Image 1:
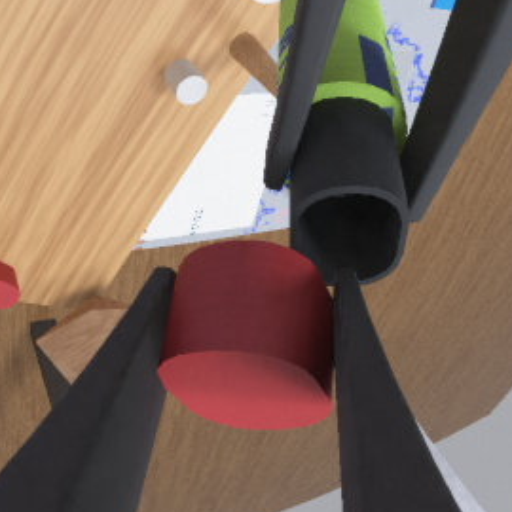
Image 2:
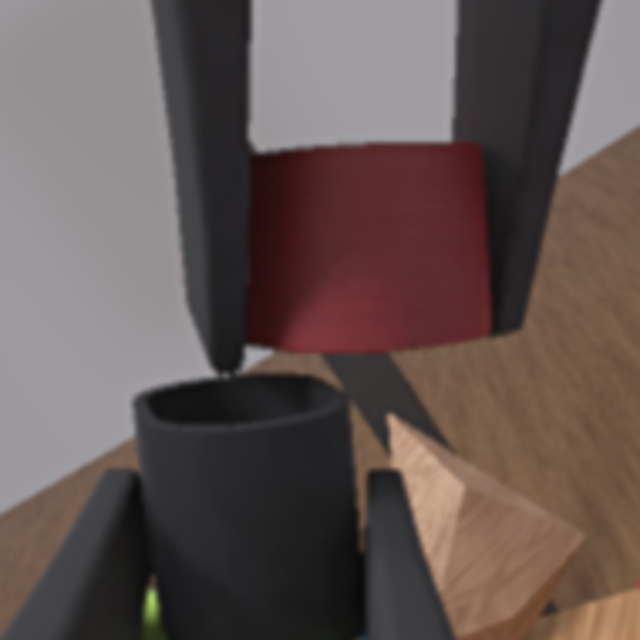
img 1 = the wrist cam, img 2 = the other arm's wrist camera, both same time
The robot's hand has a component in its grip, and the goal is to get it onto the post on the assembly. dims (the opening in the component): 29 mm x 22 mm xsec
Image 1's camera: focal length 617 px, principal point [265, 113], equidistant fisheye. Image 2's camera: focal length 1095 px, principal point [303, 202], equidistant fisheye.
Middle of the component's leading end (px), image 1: [257, 293]
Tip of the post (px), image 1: [348, 241]
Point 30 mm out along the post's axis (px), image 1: [357, 392]
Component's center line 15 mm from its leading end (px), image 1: [250, 362]
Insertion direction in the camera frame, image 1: [0.04, -0.62, 0.79]
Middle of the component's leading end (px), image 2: [353, 337]
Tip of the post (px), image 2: [236, 398]
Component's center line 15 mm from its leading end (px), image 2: [346, 209]
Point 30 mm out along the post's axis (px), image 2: [210, 108]
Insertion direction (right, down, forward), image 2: [0.08, 1.00, 0.03]
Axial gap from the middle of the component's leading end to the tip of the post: 0.003 m
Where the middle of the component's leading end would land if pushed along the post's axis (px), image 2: [355, 361]
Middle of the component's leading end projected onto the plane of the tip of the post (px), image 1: [258, 280]
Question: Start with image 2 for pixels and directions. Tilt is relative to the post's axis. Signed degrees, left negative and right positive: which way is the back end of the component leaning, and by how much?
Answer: +2.1°
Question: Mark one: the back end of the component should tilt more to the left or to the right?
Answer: left
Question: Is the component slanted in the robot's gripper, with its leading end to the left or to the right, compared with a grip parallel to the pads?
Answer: Left
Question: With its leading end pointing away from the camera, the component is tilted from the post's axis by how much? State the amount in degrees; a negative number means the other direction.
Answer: -2.7
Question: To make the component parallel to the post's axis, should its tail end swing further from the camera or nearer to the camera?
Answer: Nearer
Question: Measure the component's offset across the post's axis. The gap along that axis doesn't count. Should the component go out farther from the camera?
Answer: No
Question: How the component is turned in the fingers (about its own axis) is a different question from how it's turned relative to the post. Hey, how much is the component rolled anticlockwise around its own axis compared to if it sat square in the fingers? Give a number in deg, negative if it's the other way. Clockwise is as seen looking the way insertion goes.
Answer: 18.0
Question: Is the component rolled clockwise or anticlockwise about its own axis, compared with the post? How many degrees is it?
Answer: 18.0° anticlockwise
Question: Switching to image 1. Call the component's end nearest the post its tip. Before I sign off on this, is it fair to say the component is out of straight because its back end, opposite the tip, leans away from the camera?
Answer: Yes
